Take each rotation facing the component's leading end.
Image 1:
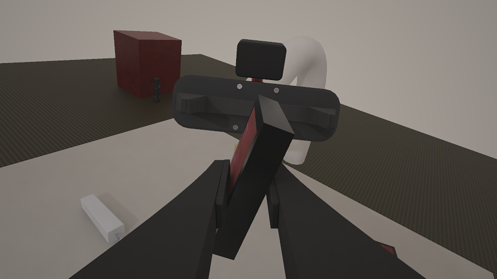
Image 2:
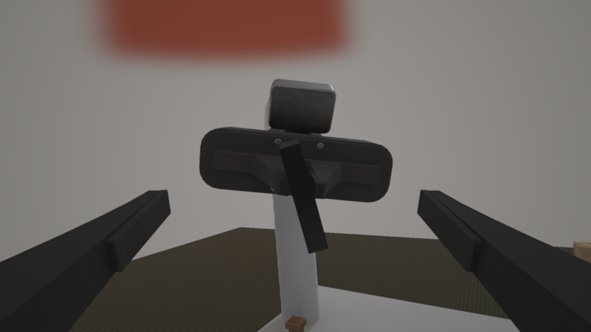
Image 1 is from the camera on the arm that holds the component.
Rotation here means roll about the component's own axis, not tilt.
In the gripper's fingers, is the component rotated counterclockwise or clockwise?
Counterclockwise
